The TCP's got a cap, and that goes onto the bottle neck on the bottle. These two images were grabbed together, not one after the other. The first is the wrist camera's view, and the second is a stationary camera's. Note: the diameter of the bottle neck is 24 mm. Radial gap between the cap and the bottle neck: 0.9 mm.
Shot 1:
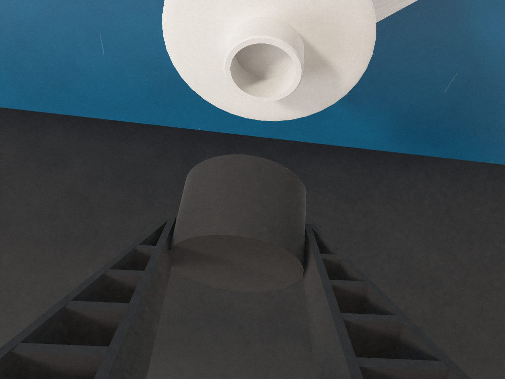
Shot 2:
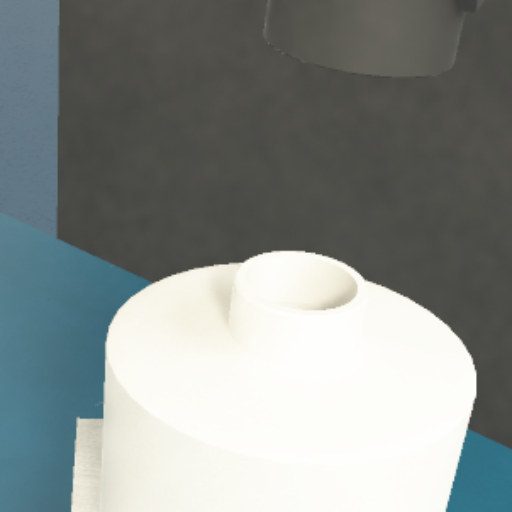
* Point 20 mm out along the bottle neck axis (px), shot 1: (256, 118)

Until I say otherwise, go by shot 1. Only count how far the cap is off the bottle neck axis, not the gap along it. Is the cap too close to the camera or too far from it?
Too far

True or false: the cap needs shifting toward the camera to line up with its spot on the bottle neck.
True
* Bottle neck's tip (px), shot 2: (302, 281)
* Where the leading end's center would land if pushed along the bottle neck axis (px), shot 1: (260, 88)
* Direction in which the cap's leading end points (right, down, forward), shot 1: [0.10, -0.82, 0.56]
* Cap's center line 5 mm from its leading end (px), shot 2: (363, 16)
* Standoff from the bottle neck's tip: 0.0399 m
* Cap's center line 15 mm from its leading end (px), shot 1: (238, 245)
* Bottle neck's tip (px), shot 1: (262, 72)
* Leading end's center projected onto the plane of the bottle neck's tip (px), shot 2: (323, 270)
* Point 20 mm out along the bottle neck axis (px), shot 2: (317, 175)

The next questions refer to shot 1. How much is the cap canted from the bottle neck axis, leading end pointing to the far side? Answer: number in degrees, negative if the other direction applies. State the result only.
-3

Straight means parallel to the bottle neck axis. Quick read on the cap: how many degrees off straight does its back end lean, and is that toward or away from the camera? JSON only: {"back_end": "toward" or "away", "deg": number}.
{"back_end": "away", "deg": 3}
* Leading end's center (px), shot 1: (245, 191)
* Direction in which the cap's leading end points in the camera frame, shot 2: [-0.12, 0.84, 0.53]
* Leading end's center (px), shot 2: (358, 48)
